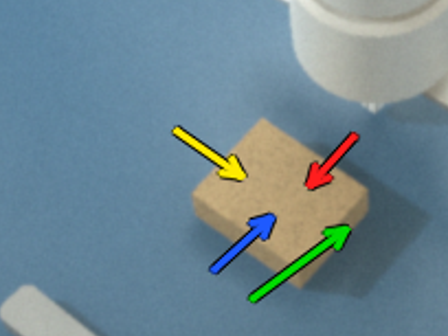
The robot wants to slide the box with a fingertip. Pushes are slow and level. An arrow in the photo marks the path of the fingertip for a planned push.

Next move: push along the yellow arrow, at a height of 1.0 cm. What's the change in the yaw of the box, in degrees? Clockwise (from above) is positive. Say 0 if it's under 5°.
0
